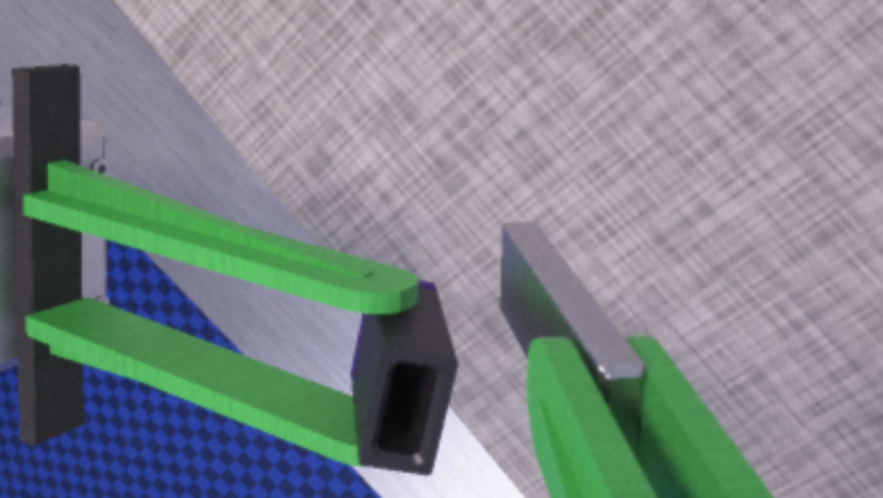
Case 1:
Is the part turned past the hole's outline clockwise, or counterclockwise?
counterclockwise
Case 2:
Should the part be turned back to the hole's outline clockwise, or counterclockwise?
clockwise
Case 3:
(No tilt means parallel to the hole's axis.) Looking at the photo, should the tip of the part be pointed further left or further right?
It should be pointed further right.
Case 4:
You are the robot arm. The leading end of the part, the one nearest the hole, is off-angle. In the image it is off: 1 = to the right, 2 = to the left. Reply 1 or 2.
2
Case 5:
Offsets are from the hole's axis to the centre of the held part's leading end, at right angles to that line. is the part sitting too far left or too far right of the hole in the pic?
too far right
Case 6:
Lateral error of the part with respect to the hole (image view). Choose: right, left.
Right
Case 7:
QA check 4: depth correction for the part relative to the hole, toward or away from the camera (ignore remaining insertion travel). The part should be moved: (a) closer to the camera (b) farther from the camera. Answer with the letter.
b
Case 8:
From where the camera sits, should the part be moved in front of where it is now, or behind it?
behind
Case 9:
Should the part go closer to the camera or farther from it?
Farther
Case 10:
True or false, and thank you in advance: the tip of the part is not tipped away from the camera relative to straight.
True
